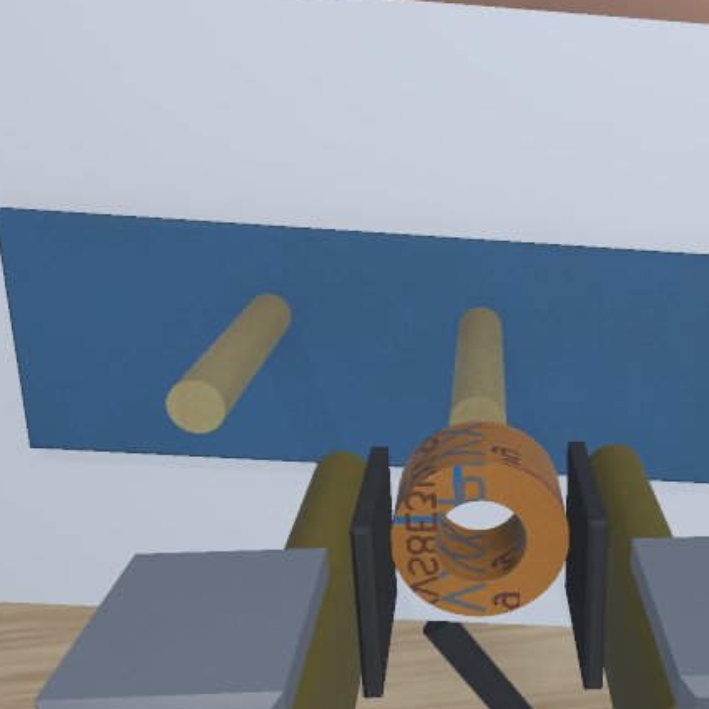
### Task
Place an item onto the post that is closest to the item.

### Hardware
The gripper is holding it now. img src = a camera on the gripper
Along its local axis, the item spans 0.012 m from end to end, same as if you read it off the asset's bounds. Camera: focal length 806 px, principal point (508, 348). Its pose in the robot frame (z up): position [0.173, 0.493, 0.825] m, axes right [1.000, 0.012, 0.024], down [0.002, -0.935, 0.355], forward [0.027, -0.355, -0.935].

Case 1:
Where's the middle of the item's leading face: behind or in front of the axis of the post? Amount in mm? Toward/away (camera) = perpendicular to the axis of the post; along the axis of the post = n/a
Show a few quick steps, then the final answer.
Leading end at (479, 493), post at (478, 422)
Gap along the axis ≈ 4.9 mm
Pushed straight on, it lands at (479, 475)
Its miss has a component of 52.2 px away from the viewer
Scale that way ≈ 6.47 px/mm
Offset = 52.2 / 6.47 = 8.1 mm
=> behind, 8.1 mm

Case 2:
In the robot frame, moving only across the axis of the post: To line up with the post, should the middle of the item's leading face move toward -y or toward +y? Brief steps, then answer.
Move to the right ≈ -0.4 mm, along [1.00, -0.02, 0.00]
Move away from the viewer ≈ -8.1 mm, along [-0.02, -1.00, 0.00]
y: -0.4 × -0.02 + -8.1 × -1.0 = 8.1 mm
=> +y

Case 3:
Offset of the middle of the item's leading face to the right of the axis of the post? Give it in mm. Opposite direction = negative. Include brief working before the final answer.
Leading end at (479, 493), post at (478, 422)
Gap along the axis ≈ 4.9 mm
Pushed straight on, it lands at (479, 475)
Its miss has a component of 2.7 px to the right
Scale that way ≈ 7.27 px/mm
Offset = 2.7 / 7.27 = 0.4 mm
=> +0.4

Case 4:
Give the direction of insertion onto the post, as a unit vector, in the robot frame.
[0.00, 0.00, -1.00]

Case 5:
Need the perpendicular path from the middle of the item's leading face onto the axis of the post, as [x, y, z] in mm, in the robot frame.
[-0.2, 8.1, 0.0]

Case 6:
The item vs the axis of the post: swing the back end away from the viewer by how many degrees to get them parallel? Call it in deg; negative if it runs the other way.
+2

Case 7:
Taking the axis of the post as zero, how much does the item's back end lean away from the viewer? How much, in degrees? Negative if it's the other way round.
-2

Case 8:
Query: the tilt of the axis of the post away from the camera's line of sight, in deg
26°

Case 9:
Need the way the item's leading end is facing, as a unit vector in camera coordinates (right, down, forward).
[-0.04, -0.33, 0.94]

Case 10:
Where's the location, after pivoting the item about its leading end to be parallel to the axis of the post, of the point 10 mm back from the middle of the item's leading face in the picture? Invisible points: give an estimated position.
(478, 536)
